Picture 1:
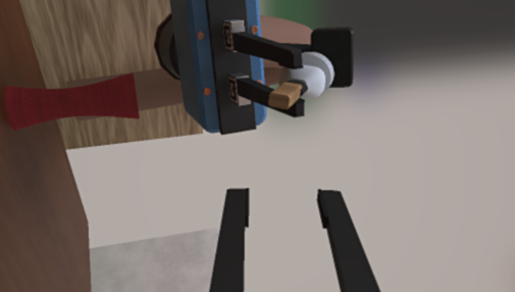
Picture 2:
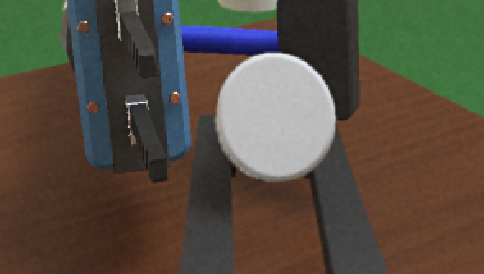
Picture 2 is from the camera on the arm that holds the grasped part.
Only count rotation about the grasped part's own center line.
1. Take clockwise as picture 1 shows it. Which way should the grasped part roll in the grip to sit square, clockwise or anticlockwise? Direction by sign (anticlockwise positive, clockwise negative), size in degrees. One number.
10
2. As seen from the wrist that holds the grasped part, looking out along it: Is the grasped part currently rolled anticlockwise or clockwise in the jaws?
anticlockwise
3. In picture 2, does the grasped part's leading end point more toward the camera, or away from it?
away
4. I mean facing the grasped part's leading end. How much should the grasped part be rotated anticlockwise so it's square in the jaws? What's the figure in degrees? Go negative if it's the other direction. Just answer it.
10
